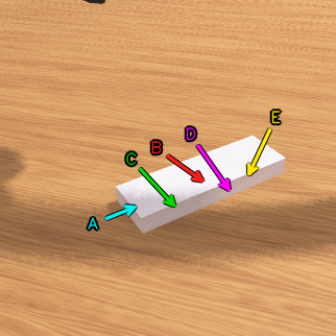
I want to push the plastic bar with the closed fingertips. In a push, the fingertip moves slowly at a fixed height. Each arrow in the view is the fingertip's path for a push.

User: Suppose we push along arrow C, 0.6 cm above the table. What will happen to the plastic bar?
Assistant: It slides, and turns counterclockwise by about 30° (seen from above).
